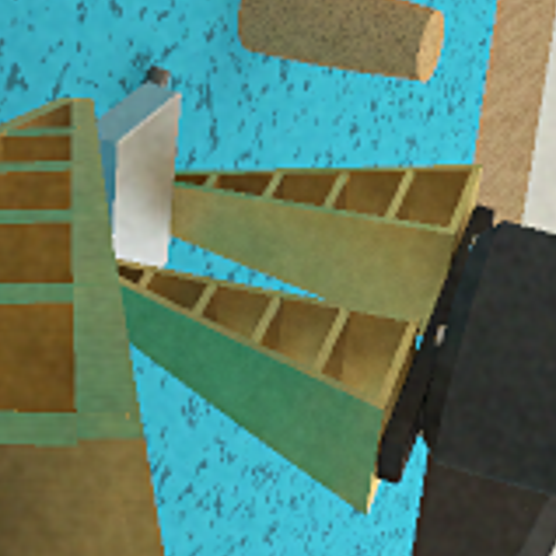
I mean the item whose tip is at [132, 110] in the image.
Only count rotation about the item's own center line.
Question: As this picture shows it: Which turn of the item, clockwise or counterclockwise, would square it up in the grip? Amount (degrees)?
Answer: counterclockwise, 7°
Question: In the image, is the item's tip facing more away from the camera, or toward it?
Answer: toward
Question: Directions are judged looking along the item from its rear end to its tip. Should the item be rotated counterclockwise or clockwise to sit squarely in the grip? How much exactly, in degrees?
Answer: clockwise, 7°
